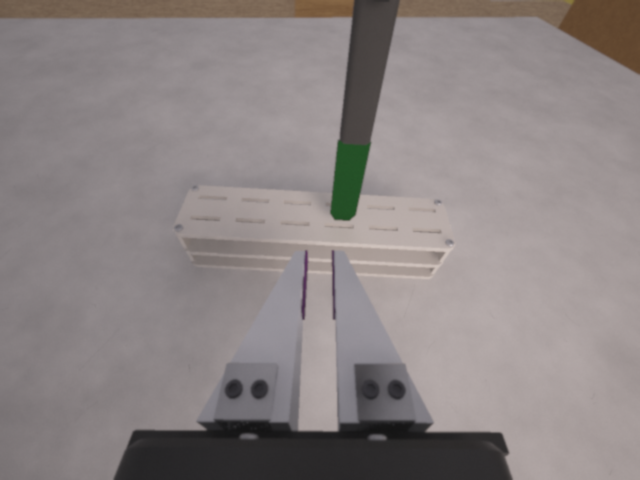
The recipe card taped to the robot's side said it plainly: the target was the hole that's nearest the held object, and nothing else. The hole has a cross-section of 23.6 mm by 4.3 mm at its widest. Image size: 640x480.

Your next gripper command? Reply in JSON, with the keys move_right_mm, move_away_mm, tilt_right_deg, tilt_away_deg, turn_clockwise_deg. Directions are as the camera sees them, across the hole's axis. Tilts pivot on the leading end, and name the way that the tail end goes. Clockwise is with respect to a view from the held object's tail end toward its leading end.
{"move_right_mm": -1.5, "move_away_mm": -2.5, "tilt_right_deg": 0, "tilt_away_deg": 0, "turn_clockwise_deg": 0}

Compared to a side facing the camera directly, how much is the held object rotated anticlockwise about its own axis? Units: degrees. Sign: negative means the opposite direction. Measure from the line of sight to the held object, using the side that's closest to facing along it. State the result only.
7
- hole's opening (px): [339, 225]
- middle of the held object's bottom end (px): [341, 220]
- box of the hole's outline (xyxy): [324, 222, 353, 228]
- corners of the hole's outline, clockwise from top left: [324, 222], [353, 224], [353, 228], [324, 226]
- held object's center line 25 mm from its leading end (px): [345, 198]
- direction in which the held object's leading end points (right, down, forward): [-0.05, 0.60, 0.80]
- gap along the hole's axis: 4.0 mm
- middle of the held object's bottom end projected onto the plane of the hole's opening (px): [341, 223]
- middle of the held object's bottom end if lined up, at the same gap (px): [339, 222]
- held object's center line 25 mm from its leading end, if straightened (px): [345, 198]
